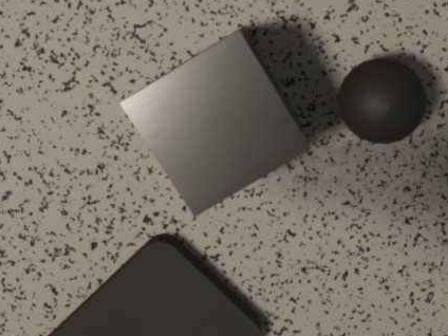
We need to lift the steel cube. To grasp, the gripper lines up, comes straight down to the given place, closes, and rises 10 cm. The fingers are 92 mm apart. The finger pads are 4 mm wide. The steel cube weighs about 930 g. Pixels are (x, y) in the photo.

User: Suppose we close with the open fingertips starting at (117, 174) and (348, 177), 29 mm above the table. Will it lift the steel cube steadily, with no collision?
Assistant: No
